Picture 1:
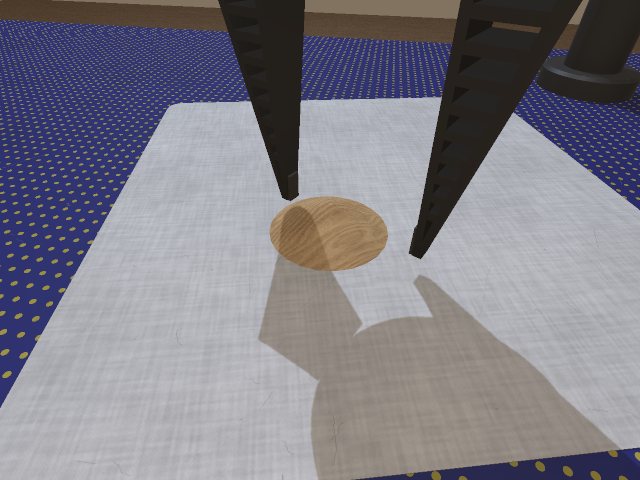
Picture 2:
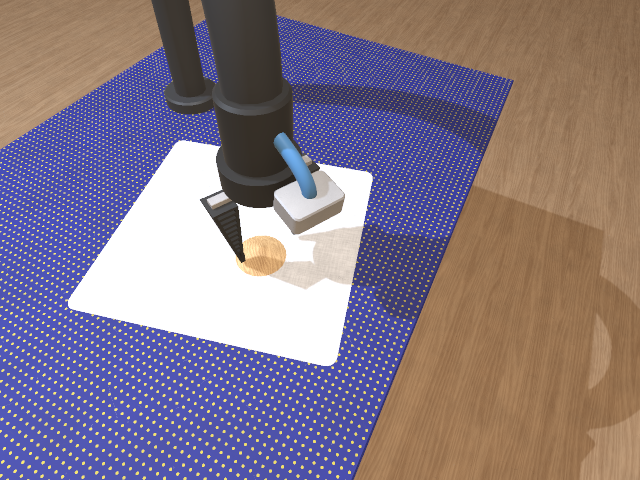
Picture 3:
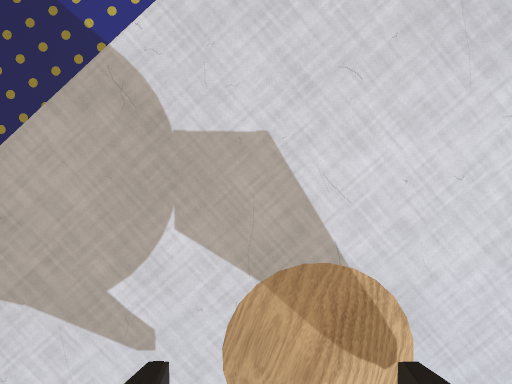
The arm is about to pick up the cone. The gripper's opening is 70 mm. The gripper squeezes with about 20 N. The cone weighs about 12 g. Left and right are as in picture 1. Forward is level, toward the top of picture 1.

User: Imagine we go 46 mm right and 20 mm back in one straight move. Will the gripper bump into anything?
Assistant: Yes.
